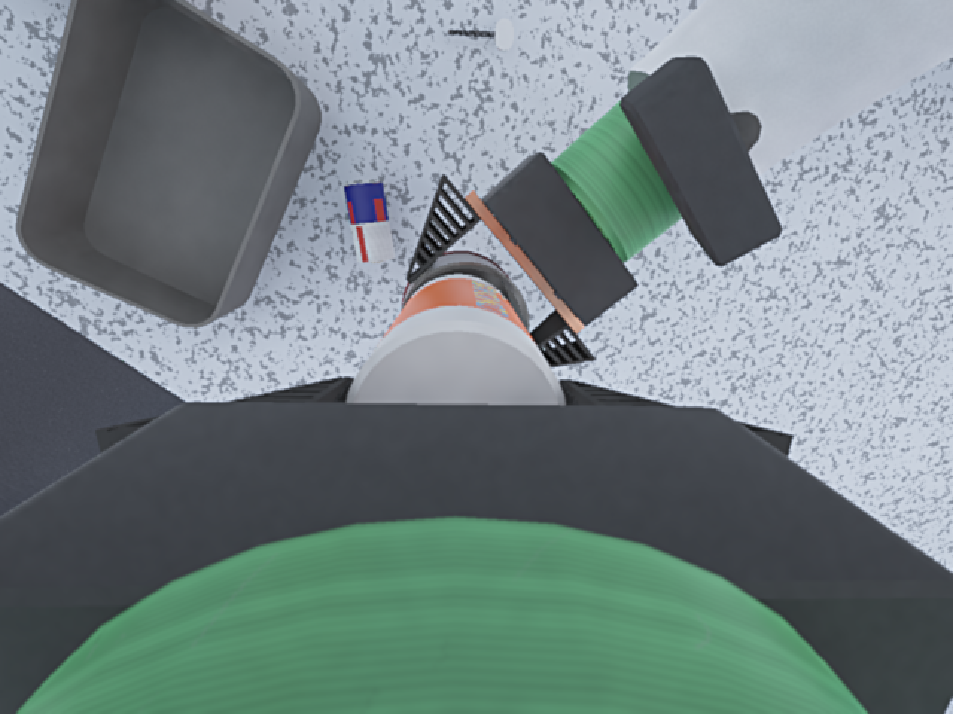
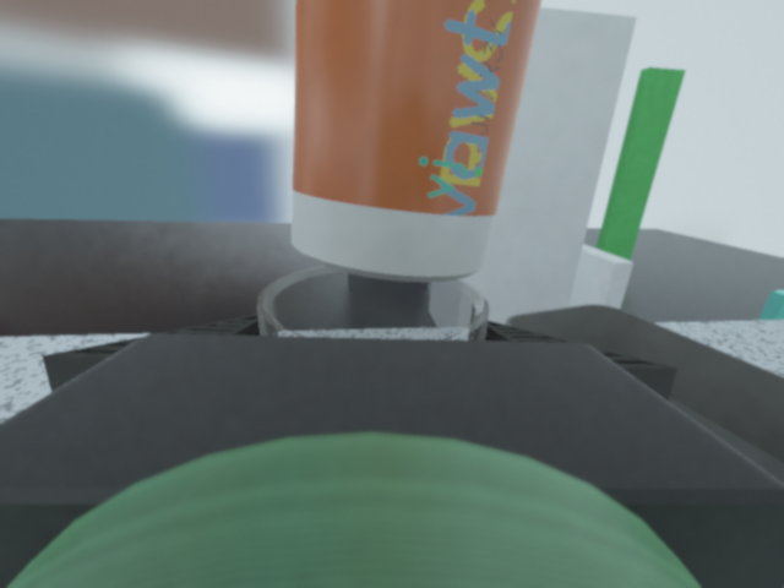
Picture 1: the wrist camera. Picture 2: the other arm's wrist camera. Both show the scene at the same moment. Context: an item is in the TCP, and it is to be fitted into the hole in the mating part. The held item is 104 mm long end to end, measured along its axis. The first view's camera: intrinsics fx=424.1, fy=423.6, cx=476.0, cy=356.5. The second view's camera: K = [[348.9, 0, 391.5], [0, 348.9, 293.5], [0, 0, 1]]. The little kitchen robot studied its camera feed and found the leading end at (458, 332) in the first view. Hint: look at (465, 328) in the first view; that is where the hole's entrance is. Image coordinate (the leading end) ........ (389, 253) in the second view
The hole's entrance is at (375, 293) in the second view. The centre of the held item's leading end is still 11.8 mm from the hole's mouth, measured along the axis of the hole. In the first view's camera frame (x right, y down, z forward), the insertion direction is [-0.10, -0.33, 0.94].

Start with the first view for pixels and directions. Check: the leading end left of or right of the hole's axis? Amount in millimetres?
left, 3.8 mm

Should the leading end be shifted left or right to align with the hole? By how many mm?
right, 3.8 mm

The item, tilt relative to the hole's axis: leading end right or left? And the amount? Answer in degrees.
right, 3°

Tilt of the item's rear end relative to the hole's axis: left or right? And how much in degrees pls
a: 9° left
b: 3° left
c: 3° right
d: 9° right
b

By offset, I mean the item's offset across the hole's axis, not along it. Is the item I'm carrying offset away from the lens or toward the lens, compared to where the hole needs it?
It's offset toward the lens.

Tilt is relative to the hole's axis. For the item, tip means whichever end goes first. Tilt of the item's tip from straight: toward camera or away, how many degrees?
Away, 3°
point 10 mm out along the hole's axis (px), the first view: (466, 333)
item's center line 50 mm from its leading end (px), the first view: (457, 365)
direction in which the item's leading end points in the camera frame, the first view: [-0.04, -0.29, 0.96]
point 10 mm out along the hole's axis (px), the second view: (376, 261)
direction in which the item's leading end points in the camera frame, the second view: [-0.12, 0.93, 0.34]
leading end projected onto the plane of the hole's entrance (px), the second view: (387, 291)
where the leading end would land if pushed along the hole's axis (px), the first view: (457, 326)
